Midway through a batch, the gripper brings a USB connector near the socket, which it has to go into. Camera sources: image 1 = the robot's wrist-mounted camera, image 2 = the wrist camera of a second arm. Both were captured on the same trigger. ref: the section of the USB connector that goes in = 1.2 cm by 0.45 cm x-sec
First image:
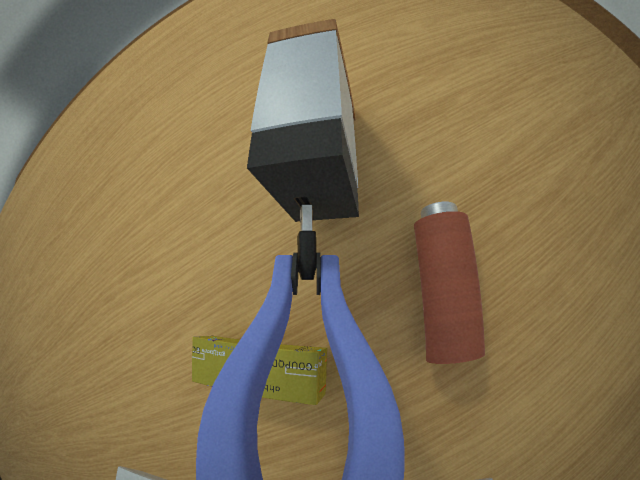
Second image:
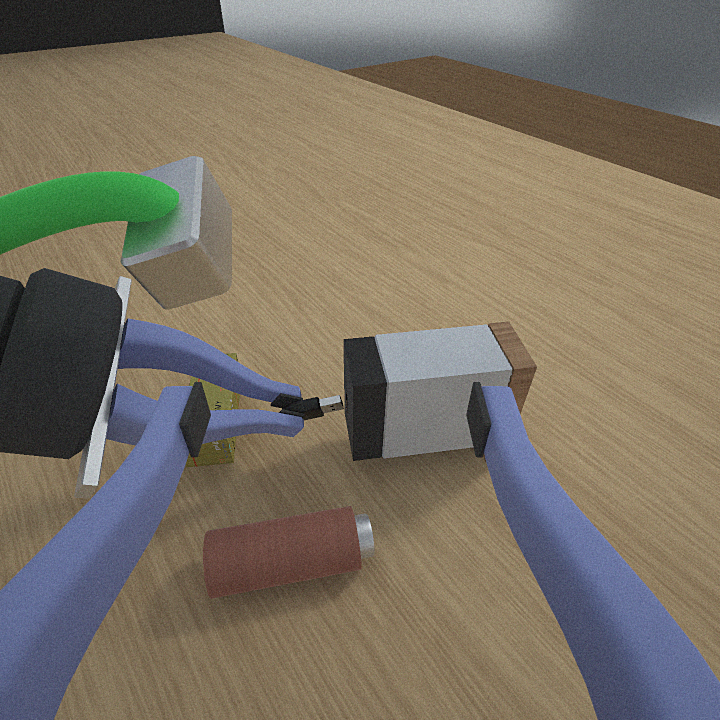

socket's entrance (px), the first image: (303, 203)
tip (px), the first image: (305, 207)
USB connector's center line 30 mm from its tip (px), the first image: (306, 273)
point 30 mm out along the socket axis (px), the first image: (302, 266)
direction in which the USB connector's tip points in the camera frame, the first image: [-0.02, -0.99, 0.11]
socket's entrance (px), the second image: (346, 401)
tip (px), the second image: (341, 402)
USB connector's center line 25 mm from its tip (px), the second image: (298, 411)
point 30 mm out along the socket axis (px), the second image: (293, 407)
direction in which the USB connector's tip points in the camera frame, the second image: [0.98, -0.21, -0.01]
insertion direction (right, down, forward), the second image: [0.99, -0.10, 0.12]
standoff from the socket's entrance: 3.0 mm
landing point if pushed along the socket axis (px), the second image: (347, 401)
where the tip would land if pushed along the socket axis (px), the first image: (306, 201)
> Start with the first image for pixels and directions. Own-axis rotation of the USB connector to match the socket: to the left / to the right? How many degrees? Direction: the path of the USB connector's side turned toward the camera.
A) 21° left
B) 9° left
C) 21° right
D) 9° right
A
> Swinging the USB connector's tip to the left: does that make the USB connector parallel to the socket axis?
no
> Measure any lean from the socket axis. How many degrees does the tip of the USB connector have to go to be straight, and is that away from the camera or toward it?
10°, away from the camera
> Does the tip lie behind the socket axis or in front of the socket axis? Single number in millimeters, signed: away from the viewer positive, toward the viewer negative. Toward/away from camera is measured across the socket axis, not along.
-2.0
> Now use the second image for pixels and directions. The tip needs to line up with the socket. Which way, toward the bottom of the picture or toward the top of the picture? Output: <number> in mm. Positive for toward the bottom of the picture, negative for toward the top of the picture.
0.1
